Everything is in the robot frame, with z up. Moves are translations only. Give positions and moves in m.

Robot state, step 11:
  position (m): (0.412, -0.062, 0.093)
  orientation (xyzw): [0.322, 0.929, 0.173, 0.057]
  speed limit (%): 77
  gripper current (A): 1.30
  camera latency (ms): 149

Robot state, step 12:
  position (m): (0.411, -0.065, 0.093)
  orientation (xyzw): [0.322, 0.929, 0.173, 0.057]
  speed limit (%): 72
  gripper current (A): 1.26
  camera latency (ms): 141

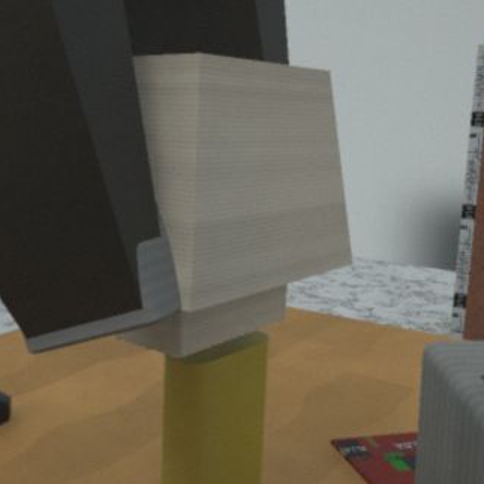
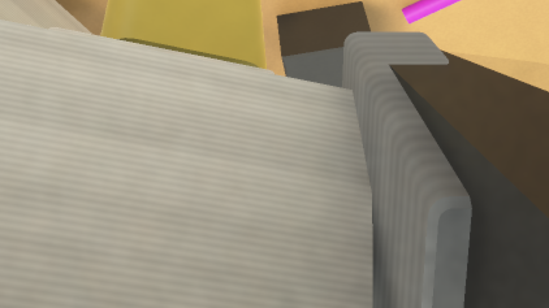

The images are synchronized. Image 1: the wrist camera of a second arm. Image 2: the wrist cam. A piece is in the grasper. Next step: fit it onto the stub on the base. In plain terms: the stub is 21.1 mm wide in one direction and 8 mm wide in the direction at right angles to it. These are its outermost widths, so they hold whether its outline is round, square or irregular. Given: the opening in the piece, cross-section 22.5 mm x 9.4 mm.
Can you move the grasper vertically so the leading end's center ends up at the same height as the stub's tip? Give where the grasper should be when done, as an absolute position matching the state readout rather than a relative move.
(0.411, -0.065, 0.090)
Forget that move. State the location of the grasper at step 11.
(0.412, -0.062, 0.093)
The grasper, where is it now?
(0.411, -0.065, 0.093)
